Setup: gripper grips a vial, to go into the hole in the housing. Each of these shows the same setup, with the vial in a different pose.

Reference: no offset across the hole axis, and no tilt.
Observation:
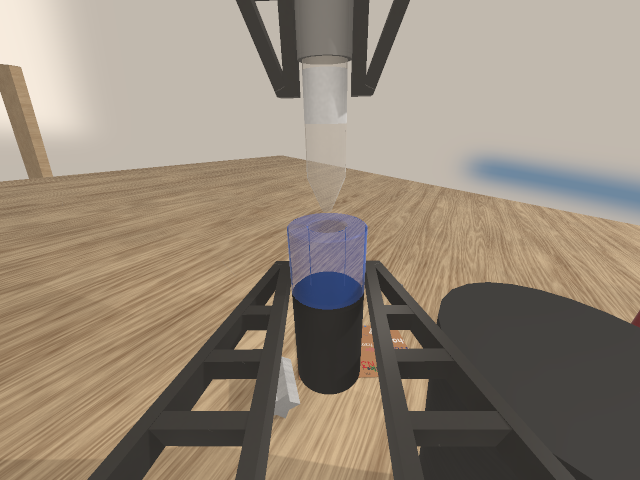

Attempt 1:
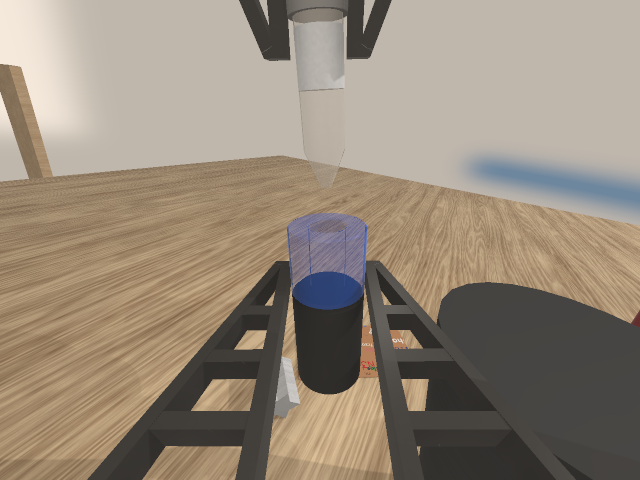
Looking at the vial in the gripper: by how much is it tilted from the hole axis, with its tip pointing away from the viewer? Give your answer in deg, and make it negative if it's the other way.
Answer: 3
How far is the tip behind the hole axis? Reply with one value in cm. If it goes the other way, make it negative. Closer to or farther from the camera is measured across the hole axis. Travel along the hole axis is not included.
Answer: -0.18
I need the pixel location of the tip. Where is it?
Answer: (326, 187)
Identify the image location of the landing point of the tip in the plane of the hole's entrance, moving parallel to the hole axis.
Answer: (326, 227)

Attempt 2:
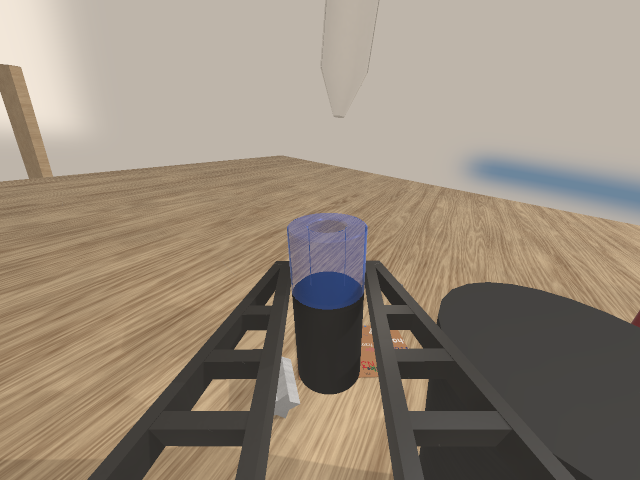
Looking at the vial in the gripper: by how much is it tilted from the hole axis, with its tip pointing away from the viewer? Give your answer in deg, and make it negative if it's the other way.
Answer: 11
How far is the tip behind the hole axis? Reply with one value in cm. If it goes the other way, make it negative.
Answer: -0.28
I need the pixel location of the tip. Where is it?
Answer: (338, 116)
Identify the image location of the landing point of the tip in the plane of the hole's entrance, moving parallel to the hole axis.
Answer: (338, 228)

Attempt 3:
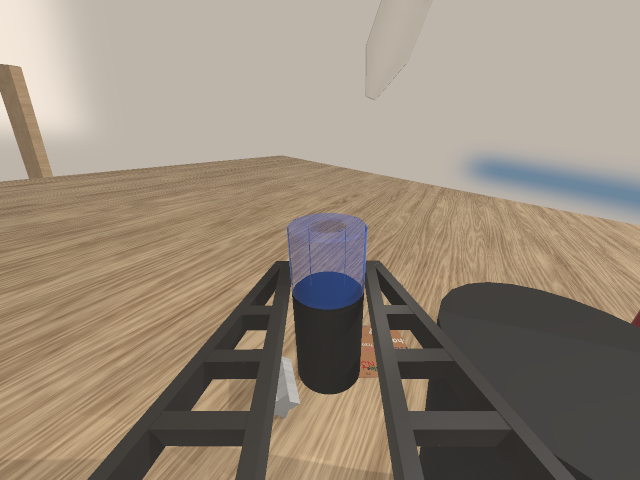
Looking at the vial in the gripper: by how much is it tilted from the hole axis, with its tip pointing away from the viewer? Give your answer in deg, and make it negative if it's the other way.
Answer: -2
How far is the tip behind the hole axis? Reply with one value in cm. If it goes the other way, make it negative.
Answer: 0.14
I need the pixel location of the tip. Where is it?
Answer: (370, 98)
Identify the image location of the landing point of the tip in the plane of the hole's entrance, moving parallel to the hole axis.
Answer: (364, 223)

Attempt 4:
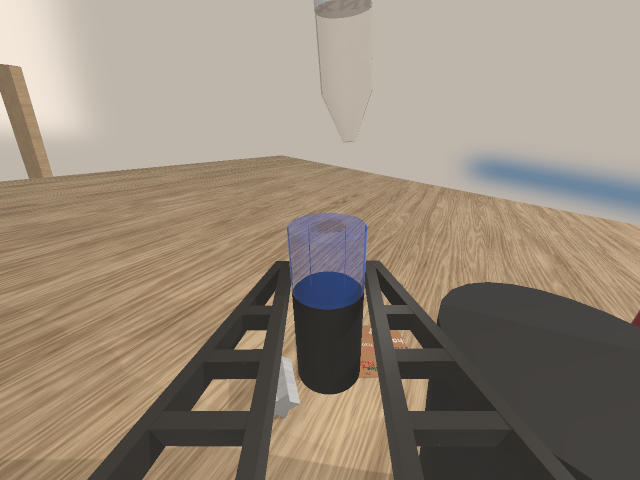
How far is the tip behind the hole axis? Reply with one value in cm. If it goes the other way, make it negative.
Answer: -1.05
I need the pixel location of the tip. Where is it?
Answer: (349, 141)
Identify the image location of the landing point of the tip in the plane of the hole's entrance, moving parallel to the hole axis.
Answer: (347, 241)
